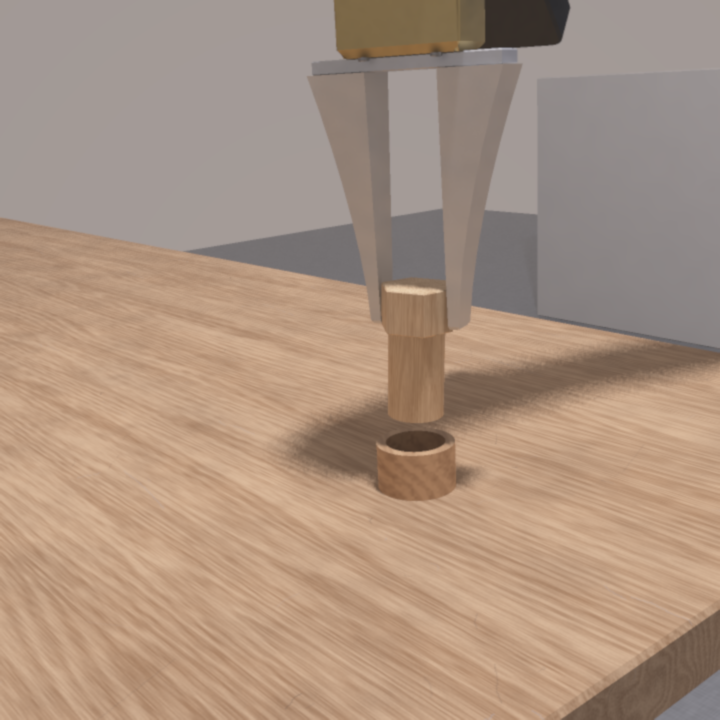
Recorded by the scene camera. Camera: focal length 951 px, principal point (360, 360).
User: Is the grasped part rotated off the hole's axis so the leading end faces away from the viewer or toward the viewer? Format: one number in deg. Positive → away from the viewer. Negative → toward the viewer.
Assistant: 1
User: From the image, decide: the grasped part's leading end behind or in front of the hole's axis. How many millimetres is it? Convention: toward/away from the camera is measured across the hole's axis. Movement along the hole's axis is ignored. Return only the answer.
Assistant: 1.0 mm behind
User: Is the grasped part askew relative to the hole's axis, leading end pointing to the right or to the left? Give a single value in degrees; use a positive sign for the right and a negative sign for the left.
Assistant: -3
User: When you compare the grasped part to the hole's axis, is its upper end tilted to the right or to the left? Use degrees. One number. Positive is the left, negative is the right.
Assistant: -3
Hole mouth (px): (415, 441)
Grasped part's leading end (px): (415, 413)
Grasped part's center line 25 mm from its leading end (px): (416, 362)
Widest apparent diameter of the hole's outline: 60 px
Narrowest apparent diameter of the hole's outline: 22 px
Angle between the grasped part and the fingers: 3 degrees
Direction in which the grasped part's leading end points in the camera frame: [0.01, 0.95, 0.30]
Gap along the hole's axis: 13.7 mm
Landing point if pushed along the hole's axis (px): (416, 440)
